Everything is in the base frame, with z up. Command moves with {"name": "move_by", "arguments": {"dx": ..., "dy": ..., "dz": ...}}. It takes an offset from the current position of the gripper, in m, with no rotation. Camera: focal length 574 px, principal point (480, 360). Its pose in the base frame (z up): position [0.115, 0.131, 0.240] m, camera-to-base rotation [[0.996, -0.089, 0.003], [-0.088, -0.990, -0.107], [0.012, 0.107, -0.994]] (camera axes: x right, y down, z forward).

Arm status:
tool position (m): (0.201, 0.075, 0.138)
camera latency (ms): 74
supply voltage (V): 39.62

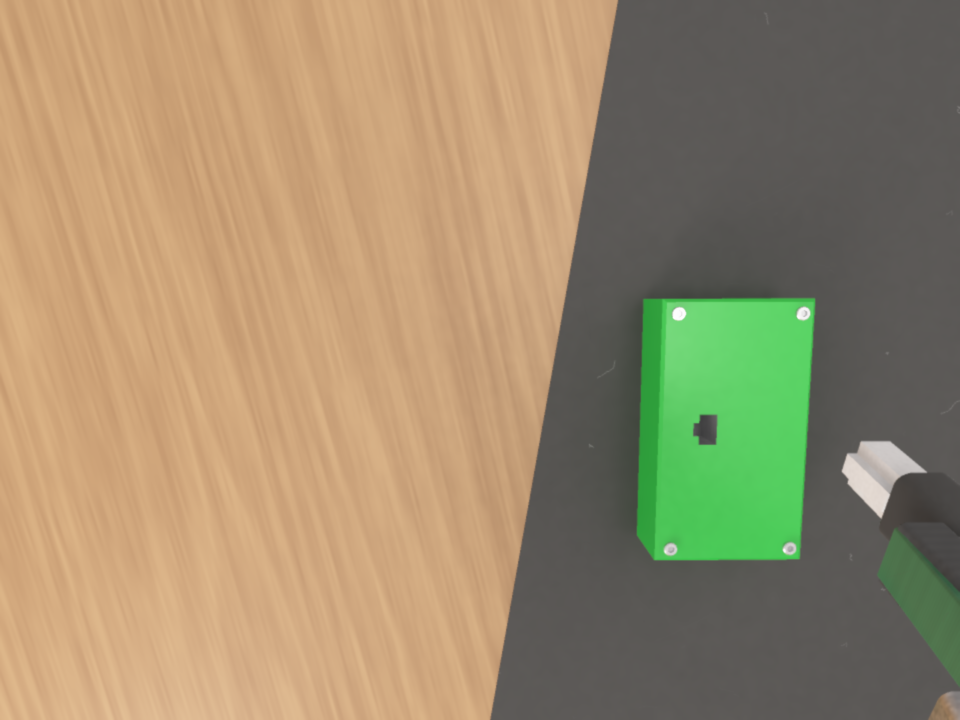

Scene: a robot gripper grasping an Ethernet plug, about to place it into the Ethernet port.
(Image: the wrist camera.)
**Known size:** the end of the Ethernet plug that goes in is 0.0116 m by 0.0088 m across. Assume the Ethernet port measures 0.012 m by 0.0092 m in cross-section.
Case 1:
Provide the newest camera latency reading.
74 ms
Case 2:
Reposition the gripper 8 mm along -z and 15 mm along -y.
{"name": "move_by", "arguments": {"dx": 0.000, "dy": -0.015, "dz": -0.008}}
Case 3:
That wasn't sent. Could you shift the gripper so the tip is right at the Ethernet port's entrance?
{"name": "move_by", "arguments": {"dx": -0.003, "dy": -0.012, "dz": -0.086}}
